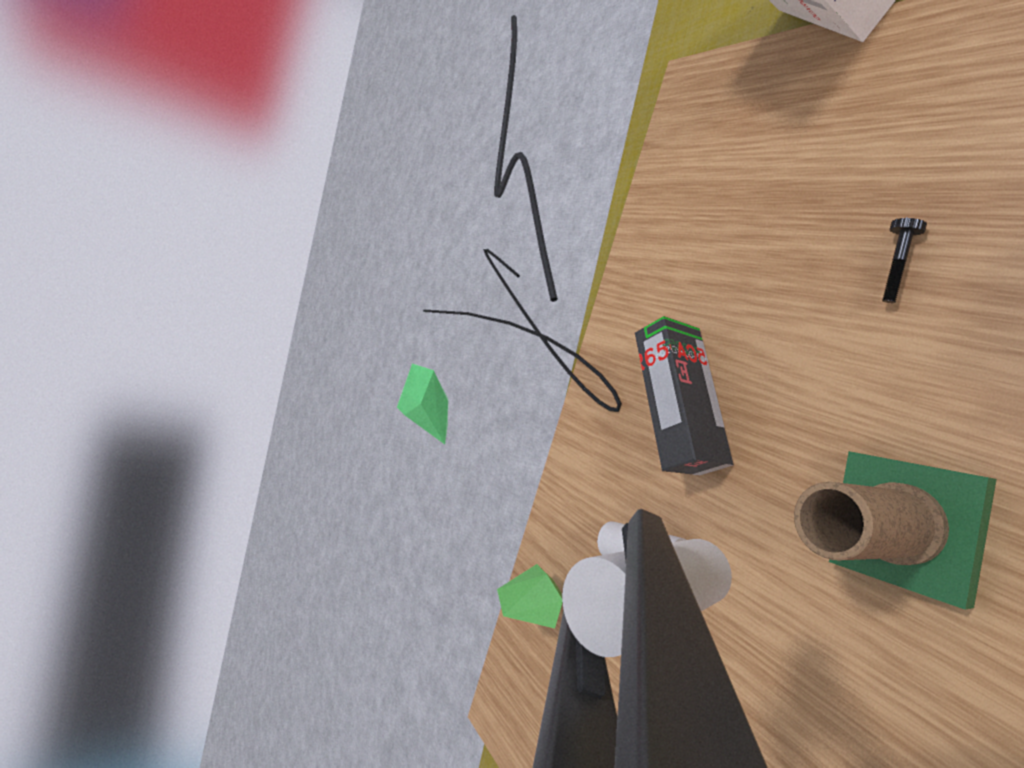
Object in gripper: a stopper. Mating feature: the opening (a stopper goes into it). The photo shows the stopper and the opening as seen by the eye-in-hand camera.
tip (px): (700, 571)
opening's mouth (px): (830, 520)
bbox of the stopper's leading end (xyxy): [672, 539, 731, 604]
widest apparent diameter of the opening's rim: 67 px
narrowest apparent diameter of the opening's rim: 60 px
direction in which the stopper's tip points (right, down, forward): [0.69, 0.09, 0.72]
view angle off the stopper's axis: 28 degrees
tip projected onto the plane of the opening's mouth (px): (796, 566)
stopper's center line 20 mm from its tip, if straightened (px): (638, 574)
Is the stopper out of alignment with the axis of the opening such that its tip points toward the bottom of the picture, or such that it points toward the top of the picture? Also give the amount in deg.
7 degrees up
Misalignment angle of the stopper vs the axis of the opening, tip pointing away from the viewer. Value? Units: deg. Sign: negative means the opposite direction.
10
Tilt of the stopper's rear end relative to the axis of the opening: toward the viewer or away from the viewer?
toward
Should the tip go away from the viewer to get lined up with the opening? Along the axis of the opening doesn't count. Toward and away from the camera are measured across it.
no
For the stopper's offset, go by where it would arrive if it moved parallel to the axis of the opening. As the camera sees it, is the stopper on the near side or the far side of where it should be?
the far side
